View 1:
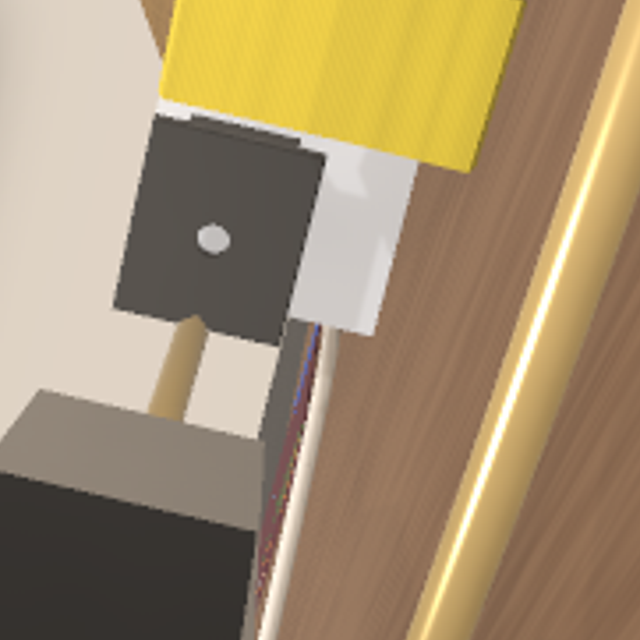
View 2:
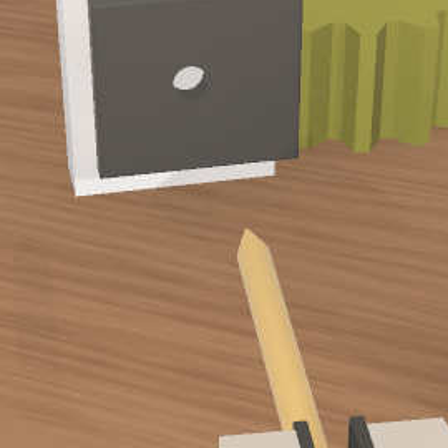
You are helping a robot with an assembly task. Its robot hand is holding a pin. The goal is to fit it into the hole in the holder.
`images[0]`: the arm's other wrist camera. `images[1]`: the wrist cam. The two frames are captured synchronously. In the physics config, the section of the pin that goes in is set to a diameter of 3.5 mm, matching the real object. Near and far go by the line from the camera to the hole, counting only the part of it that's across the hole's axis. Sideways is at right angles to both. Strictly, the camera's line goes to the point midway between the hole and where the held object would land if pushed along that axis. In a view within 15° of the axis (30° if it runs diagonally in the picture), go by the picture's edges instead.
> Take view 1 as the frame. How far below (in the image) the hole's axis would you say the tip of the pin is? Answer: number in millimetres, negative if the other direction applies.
0.2
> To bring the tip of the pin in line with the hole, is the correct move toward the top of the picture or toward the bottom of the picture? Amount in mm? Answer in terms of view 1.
Up, 0.2 mm
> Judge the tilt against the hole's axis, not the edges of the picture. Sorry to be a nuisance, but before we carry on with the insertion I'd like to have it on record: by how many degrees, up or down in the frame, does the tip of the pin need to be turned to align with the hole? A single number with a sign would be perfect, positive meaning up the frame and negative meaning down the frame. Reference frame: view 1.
-3°
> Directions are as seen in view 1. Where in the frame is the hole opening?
x=212, y=241
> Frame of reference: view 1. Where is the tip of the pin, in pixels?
x=196, y=317
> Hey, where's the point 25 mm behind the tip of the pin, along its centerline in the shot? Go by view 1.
x=168, y=405
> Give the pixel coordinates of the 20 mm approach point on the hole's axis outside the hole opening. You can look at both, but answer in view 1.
x=198, y=280
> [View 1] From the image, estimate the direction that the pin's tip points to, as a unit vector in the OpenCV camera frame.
[0.03, -0.41, 0.91]
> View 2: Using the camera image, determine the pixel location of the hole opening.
x=190, y=83
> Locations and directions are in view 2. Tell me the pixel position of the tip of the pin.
x=246, y=231
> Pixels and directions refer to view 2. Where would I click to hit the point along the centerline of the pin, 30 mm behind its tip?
x=290, y=388
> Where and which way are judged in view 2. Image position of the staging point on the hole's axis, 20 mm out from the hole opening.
x=220, y=157
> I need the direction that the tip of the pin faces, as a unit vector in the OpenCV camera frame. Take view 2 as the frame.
[-0.08, -0.67, 0.74]
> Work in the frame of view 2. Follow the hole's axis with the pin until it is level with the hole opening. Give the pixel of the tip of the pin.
x=191, y=92
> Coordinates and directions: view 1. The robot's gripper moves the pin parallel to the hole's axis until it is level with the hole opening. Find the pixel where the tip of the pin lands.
x=221, y=243
